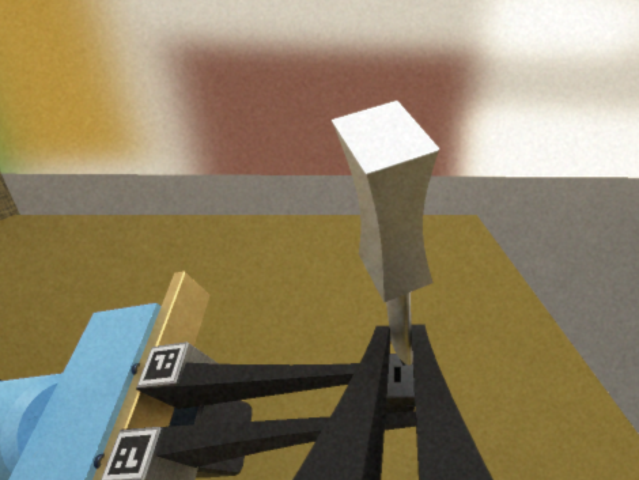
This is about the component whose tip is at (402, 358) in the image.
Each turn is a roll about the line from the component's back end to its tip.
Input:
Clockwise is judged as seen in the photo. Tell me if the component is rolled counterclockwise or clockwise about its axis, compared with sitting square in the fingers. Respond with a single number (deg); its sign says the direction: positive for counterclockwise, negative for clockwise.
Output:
23
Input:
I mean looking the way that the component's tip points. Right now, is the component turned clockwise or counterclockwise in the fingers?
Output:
Counterclockwise
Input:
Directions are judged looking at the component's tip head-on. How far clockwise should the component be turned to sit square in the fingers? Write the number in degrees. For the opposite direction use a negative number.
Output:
-23
